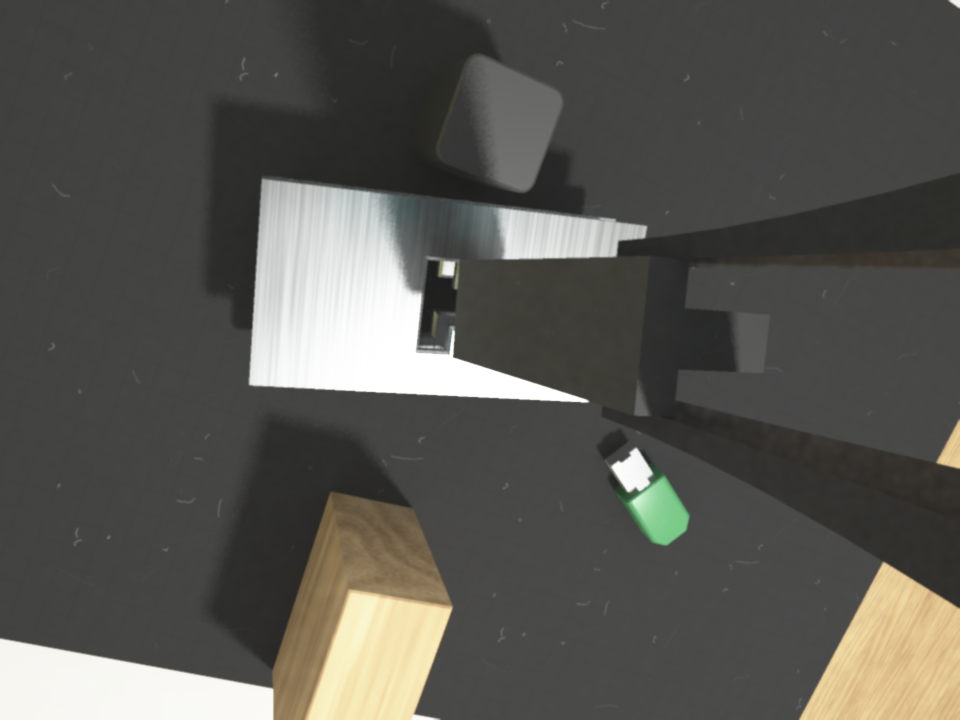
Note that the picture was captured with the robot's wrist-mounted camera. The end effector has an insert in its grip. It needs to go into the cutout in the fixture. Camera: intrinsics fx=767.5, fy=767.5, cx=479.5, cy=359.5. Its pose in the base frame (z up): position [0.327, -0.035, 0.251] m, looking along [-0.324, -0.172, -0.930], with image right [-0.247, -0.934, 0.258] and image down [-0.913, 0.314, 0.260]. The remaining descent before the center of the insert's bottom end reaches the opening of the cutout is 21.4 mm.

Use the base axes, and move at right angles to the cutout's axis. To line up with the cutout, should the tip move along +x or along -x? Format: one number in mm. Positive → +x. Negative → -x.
-2
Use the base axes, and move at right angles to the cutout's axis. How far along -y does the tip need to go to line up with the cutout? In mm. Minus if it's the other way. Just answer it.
-4
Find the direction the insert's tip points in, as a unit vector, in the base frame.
[-0.10, 0.16, -0.98]
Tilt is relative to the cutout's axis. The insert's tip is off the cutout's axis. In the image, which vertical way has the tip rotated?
Down
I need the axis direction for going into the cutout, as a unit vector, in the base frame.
[0.00, 0.00, -1.00]
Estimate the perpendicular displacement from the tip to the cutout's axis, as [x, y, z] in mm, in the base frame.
[-2.4, 4.3, 0.0]
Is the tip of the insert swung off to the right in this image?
No.
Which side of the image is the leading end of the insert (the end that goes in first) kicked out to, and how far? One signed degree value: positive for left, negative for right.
8°
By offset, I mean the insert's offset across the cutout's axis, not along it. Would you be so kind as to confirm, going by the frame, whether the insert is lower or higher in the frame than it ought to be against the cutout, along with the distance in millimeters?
Higher, 3 mm
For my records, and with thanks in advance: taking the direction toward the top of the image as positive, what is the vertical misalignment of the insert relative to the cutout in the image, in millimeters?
+3 mm
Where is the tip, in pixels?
(500, 312)
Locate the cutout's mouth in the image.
(467, 309)
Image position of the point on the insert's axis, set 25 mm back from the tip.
(543, 318)
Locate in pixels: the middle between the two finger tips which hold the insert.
(641, 331)
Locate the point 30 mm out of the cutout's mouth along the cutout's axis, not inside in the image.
(496, 333)
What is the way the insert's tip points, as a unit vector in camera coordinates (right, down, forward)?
[-0.38, -0.11, 0.92]
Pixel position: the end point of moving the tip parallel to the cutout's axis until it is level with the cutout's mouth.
(479, 297)
